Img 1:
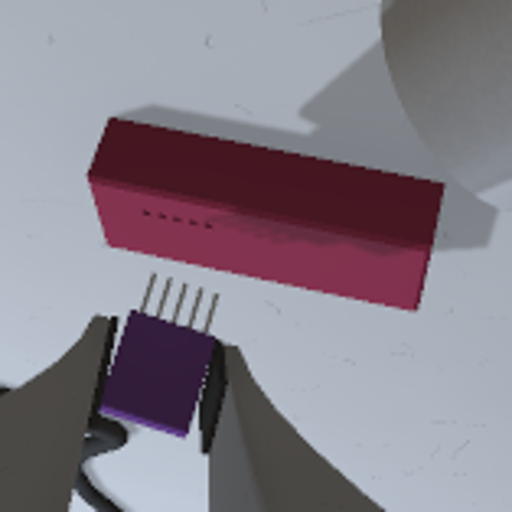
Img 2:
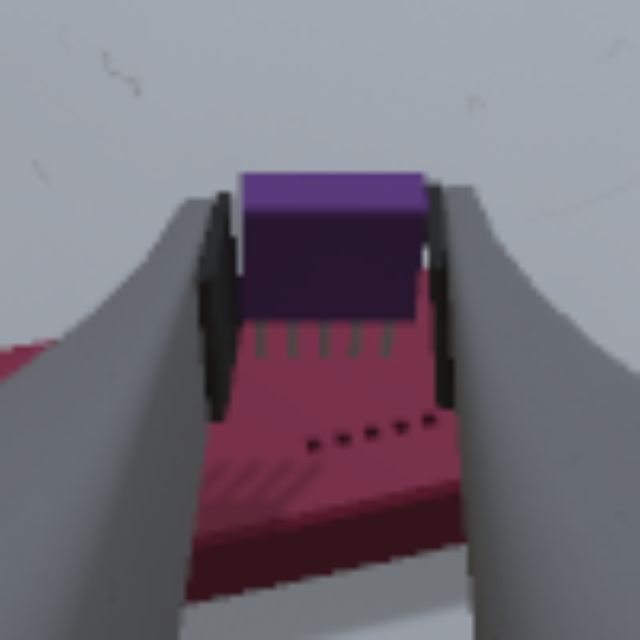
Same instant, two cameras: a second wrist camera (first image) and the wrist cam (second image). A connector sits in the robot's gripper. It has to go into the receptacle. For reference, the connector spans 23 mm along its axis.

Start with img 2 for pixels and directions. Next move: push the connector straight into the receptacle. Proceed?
No. Roll the connector 13° counterclockwise, as seen from its rear end. Move the connector 4.6 mm right and 2.3 mm toward the camera. Then slide it straight in.
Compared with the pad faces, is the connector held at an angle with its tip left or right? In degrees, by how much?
left, 6°
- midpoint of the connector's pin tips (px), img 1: (185, 284)
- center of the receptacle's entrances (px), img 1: (177, 219)
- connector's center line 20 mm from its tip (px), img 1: (149, 401)
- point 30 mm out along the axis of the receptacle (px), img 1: (120, 394)
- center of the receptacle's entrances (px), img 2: (372, 432)
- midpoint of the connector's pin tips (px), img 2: (323, 353)
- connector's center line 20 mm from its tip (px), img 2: (332, 217)
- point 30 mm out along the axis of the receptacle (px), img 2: (392, 239)
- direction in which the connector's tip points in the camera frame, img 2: [-0.10, 0.66, 0.75]
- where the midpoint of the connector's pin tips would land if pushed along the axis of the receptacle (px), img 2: (320, 405)
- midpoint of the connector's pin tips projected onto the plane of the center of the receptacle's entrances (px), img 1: (201, 235)
